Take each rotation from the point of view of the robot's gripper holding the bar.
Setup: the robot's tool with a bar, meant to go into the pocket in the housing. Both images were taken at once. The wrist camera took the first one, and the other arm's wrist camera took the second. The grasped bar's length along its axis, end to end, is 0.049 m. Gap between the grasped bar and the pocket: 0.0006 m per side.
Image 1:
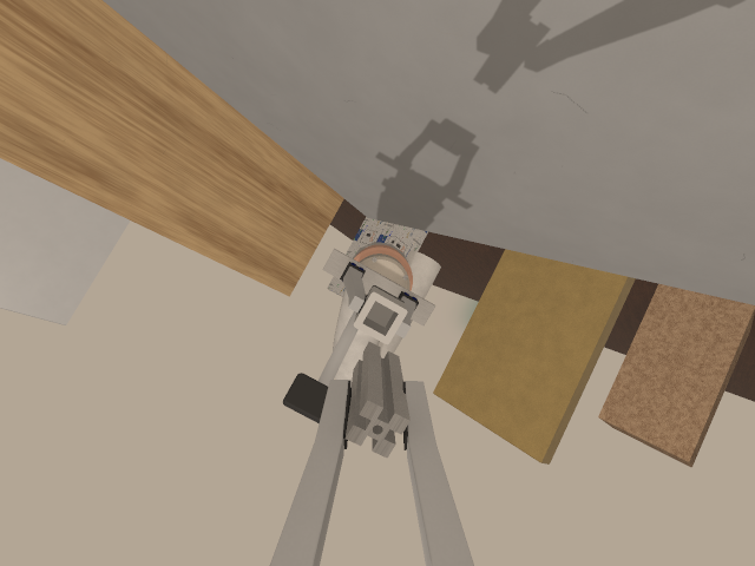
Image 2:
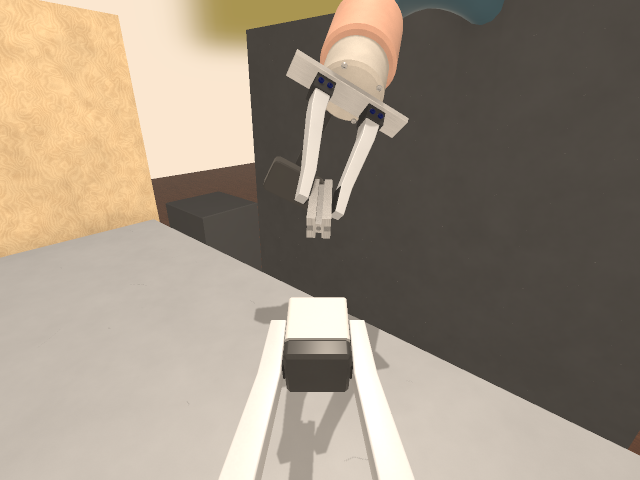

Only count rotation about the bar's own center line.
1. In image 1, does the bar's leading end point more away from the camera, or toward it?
Away
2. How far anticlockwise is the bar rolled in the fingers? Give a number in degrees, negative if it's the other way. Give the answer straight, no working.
-27.3
